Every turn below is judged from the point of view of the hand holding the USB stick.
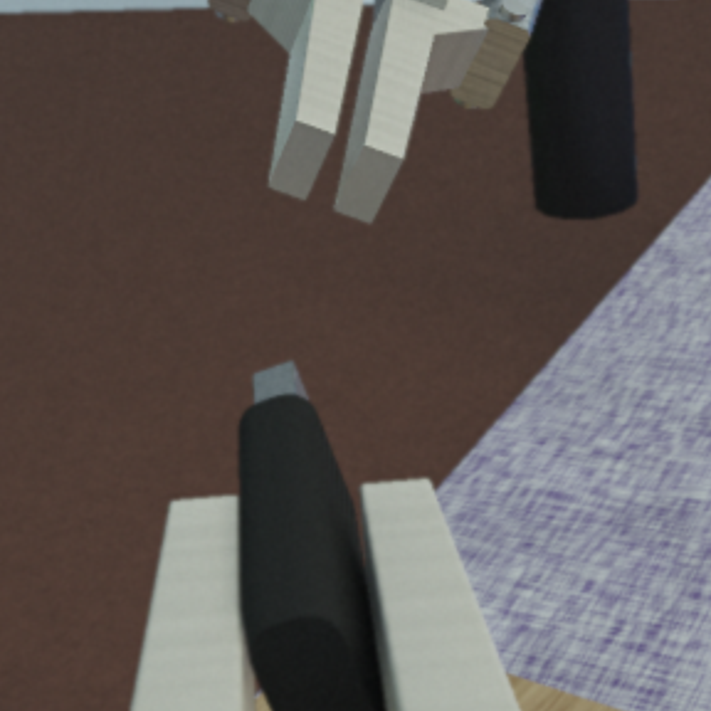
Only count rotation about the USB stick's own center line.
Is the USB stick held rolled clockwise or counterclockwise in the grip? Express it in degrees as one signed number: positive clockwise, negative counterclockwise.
-15.5
